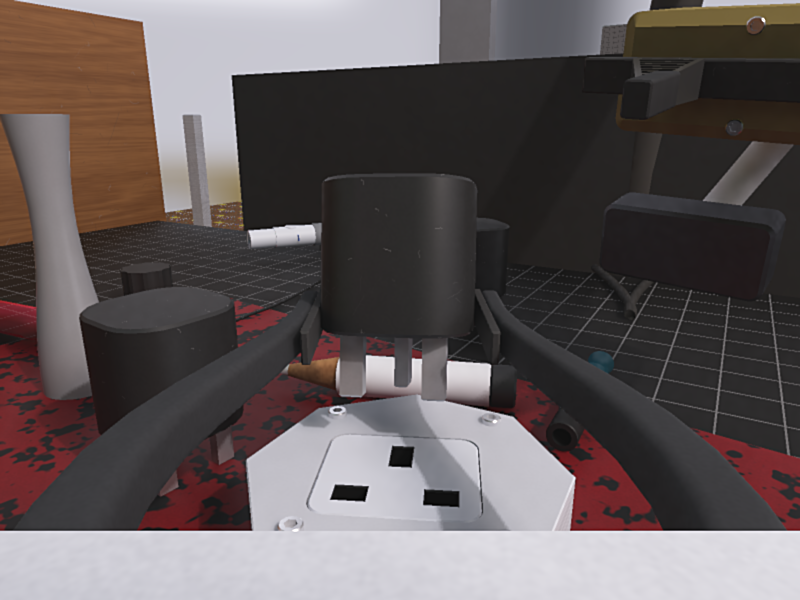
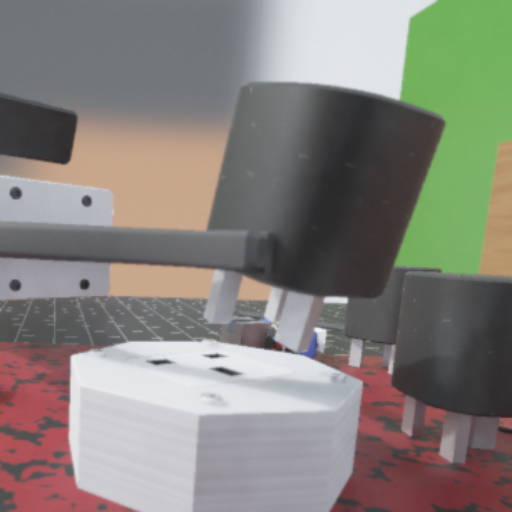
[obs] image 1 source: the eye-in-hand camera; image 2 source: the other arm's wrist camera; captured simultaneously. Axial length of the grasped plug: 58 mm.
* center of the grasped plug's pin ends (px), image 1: [398, 390]
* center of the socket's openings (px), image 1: [399, 472]
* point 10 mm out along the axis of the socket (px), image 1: [399, 437]
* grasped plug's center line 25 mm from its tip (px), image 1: [400, 301]
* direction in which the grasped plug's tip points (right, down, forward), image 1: [-0.01, 1.00, 0.06]
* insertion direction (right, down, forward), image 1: [0.00, 0.96, 0.29]
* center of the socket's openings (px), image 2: [209, 365]
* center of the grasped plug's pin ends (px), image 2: [270, 334]
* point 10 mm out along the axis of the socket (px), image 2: [211, 332]
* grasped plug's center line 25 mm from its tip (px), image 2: [297, 242]
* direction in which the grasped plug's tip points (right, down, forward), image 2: [-0.19, 0.92, 0.34]
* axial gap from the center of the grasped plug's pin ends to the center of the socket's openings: 12.9 mm
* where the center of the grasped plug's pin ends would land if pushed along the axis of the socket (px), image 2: [266, 381]
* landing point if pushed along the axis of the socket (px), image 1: [398, 430]
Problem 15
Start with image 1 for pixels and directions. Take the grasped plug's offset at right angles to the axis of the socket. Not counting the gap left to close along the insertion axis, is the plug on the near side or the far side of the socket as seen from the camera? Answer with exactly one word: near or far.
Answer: far
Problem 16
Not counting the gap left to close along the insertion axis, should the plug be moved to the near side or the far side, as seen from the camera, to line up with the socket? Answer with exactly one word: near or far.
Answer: near
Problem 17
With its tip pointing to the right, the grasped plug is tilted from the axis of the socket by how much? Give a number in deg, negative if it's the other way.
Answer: -1
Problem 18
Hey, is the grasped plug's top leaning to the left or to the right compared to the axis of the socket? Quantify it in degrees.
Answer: 1° right
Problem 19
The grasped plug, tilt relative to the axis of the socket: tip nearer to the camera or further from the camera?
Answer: nearer
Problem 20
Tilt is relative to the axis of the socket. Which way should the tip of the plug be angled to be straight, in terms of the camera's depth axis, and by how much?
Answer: Away from the camera, 14°
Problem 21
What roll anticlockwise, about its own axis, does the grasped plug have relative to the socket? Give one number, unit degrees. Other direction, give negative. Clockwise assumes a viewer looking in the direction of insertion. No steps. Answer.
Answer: -4
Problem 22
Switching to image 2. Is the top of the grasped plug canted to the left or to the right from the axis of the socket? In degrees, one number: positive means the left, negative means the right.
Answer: -10
